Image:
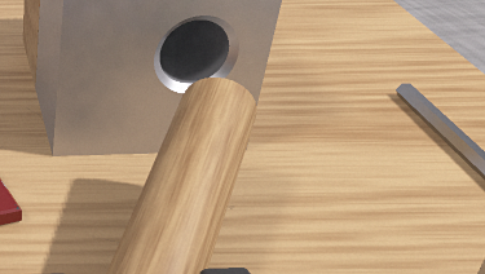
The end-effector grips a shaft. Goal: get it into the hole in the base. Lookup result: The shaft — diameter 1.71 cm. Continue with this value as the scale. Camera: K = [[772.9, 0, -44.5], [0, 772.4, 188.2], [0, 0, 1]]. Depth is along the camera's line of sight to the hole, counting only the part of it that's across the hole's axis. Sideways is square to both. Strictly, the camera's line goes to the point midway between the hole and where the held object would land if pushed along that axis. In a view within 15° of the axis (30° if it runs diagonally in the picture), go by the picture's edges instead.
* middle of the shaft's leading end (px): (218, 107)
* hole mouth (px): (196, 55)
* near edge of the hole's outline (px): (179, 30)
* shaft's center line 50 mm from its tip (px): (160, 262)
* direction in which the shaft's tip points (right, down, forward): [0.43, -0.66, 0.62]
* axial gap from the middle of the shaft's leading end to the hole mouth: 21 mm
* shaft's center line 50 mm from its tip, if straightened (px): (305, 242)
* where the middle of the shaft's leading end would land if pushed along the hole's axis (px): (192, 68)
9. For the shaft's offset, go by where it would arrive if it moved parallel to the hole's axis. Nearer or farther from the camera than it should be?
farther
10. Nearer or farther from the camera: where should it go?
nearer
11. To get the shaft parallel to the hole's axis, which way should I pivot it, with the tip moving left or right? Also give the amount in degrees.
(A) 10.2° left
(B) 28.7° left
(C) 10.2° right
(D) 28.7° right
B
